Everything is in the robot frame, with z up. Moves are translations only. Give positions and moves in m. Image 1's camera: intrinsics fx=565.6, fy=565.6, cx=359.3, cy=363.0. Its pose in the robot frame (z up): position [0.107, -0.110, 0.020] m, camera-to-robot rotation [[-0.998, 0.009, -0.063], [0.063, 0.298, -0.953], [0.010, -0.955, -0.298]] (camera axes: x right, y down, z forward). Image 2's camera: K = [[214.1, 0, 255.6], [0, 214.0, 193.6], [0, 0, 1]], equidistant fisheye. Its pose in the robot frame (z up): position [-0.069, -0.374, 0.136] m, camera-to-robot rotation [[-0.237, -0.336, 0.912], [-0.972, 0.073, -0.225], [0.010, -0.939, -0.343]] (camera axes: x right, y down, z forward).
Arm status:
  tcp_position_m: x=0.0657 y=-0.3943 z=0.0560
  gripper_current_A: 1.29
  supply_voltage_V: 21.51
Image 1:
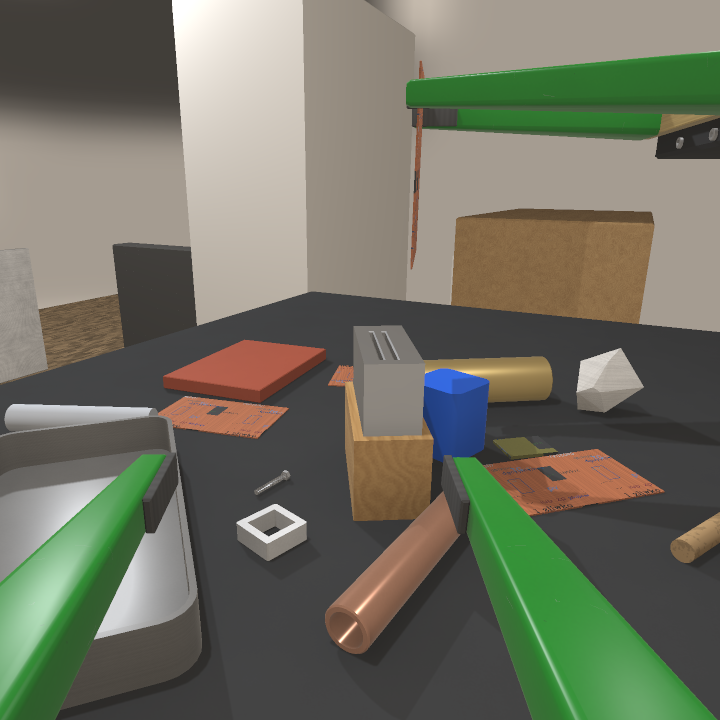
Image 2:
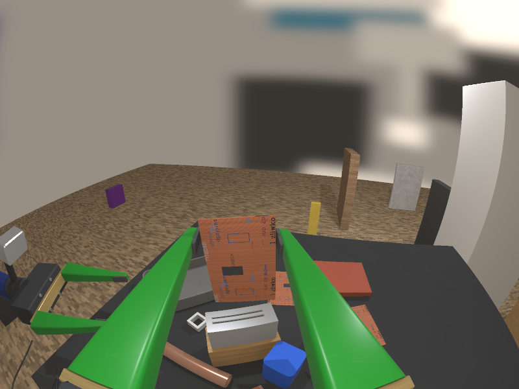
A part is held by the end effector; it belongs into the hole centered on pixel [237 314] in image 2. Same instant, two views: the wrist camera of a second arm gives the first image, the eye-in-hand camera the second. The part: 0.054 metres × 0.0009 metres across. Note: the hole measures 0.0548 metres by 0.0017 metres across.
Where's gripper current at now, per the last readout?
1.29 A
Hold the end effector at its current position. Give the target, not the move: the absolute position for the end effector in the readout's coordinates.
x=0.0657 y=-0.3943 z=0.0560
